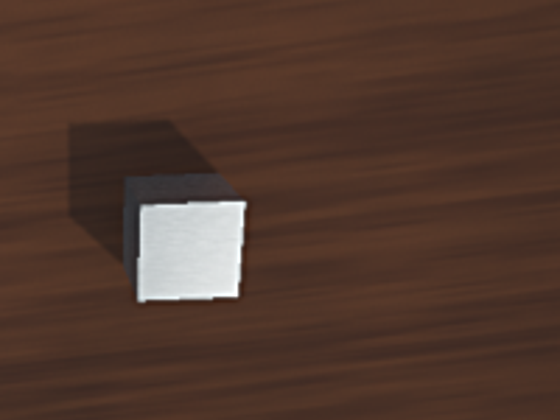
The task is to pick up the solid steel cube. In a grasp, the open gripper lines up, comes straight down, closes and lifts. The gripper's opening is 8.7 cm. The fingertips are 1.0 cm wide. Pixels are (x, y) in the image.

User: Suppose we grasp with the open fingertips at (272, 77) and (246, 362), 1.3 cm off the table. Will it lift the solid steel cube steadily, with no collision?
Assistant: No.
